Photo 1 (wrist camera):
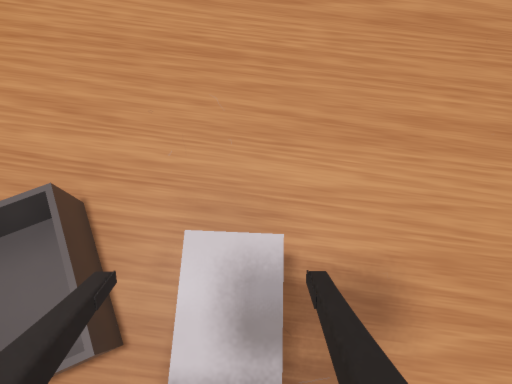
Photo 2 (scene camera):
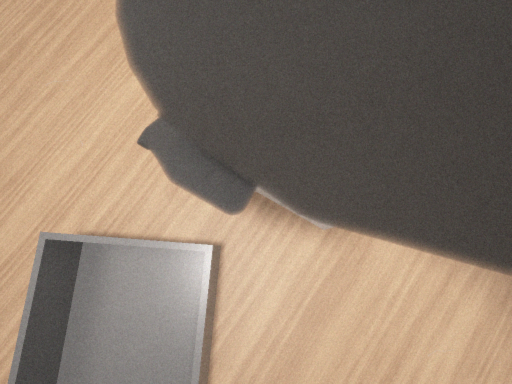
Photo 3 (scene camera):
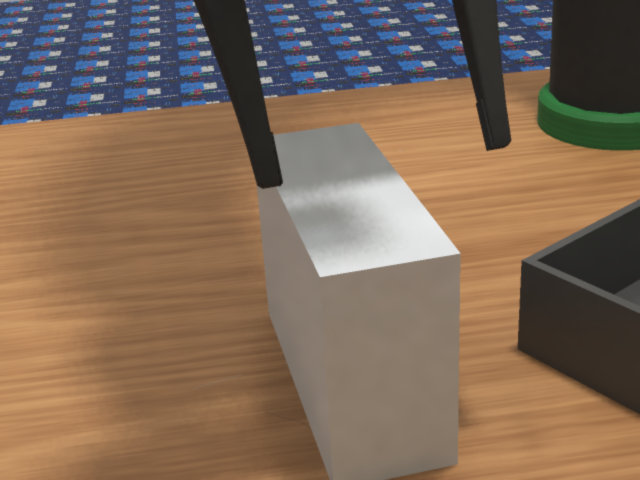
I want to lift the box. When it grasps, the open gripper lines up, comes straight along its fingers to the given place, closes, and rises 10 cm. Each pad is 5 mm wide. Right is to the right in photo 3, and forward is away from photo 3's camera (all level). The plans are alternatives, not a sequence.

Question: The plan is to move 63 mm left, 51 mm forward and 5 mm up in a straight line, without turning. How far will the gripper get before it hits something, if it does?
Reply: All the way

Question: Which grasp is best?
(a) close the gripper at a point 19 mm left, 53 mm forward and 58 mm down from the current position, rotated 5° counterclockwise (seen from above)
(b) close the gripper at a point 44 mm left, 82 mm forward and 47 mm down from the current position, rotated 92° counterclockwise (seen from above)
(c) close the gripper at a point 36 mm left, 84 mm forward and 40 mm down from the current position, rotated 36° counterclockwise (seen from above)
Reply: (a)

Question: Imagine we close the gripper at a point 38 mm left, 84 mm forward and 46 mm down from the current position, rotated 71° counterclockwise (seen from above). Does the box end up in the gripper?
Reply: No

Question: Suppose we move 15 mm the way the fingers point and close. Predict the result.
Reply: The fingers miss it, and close on air.

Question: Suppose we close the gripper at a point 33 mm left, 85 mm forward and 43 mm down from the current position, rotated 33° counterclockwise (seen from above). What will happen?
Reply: It slips out as the fingers close.

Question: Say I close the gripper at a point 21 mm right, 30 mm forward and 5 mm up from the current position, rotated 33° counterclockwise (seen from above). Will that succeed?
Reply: No.

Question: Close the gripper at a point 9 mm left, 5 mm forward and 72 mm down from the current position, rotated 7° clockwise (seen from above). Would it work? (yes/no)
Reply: yes

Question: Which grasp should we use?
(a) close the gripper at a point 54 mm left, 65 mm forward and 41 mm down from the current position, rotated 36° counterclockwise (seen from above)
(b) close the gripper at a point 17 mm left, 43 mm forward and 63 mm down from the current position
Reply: (b)

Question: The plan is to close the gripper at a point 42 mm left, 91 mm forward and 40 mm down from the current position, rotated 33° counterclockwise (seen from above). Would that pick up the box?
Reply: No.

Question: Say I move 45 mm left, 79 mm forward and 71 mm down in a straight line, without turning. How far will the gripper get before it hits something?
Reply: About 79 mm

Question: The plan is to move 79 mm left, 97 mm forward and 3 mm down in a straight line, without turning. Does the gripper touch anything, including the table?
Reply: No.
